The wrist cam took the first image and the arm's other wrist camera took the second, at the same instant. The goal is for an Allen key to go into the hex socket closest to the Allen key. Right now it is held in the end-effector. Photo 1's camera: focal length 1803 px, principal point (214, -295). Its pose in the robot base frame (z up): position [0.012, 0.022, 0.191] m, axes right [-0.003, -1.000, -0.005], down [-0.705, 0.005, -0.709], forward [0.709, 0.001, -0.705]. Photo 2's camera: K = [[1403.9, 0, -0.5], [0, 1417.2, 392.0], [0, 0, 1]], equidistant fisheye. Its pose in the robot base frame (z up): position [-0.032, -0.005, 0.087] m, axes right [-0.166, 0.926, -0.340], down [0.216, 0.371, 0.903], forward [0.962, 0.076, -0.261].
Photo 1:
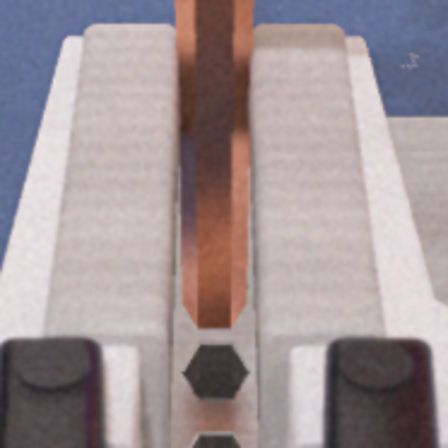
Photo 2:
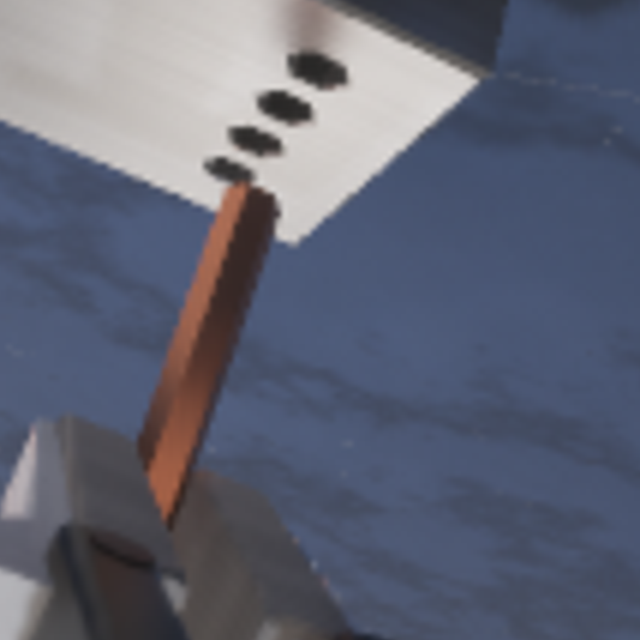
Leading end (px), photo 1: (214, 305)
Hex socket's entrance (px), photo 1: (215, 370)
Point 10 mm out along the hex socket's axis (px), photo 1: (215, 325)
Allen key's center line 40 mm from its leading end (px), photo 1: (214, 61)
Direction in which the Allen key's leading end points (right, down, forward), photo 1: [0.00, 0.74, 0.67]
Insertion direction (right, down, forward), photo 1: [0.00, 0.71, 0.71]
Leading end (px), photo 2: (254, 195)
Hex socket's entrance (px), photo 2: (285, 108)
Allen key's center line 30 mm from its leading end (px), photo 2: (161, 466)
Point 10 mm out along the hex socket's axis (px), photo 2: (260, 190)
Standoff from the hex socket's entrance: 9.8 mm
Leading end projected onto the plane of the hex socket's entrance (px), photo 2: (279, 117)
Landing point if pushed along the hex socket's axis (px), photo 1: (214, 350)
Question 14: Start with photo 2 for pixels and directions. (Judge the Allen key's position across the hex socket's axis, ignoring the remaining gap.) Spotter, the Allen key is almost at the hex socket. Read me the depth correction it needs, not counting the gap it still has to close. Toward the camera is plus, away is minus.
+2.1 mm
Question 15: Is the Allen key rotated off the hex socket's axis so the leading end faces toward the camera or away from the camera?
Toward
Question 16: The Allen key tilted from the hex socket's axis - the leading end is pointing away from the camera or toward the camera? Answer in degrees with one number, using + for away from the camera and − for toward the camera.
-2.5
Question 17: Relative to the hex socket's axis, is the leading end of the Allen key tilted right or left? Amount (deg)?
Right, 0.8°
